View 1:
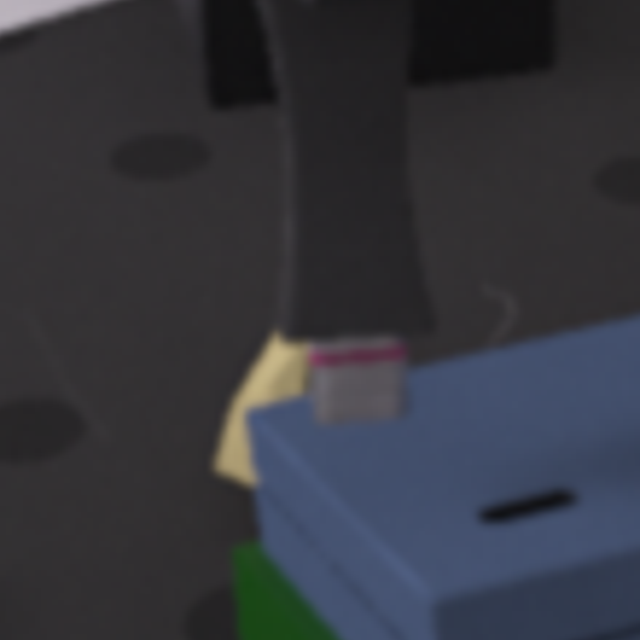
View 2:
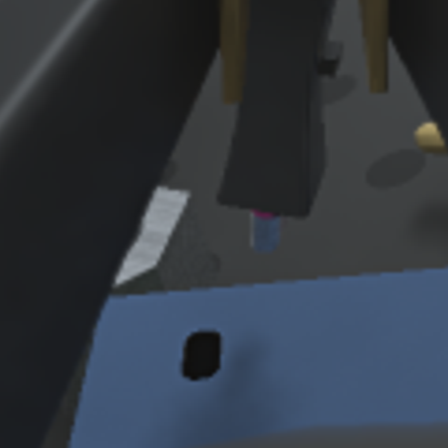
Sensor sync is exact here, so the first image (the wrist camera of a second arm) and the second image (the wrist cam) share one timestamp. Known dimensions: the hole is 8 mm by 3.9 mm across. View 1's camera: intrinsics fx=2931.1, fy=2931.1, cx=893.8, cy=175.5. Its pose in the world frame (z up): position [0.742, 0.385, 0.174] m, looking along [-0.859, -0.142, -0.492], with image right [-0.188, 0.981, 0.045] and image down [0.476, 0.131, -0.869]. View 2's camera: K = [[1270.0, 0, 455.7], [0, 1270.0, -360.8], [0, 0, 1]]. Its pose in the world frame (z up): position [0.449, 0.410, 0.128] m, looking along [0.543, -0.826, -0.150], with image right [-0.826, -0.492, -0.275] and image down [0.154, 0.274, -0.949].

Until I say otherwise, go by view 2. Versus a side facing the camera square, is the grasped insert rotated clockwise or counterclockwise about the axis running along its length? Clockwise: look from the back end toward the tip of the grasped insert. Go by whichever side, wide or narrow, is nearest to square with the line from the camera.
Clockwise
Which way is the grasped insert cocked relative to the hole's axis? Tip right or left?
Left
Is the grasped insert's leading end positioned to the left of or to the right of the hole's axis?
Right
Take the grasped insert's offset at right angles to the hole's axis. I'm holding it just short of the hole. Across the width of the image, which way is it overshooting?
To the right.
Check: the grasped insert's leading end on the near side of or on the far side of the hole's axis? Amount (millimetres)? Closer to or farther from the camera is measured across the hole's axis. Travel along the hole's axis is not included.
9.7 mm to the far side
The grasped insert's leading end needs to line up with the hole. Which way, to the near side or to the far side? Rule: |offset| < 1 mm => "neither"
Near side
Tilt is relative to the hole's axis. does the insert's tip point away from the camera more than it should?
yes
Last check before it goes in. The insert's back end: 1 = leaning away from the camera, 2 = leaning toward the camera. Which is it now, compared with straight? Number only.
2
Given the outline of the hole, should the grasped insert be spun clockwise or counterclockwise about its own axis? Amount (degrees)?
13° counterclockwise
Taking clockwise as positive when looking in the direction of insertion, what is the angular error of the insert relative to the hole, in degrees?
13°
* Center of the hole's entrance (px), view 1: (528, 506)
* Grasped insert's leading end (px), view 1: (362, 417)
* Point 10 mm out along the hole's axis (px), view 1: (513, 386)
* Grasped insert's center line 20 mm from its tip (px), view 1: (346, 164)
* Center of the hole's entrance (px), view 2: (201, 354)
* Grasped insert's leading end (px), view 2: (268, 232)
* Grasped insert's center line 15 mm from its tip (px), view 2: (279, 121)
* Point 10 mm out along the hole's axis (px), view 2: (198, 271)
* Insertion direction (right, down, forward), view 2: [0.01, 0.99, 0.12]
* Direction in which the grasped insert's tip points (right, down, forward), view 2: [-0.11, 0.97, 0.21]
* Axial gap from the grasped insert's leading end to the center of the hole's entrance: 7.7 mm
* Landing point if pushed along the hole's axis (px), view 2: (270, 292)
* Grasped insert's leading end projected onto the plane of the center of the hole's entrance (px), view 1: (375, 509)
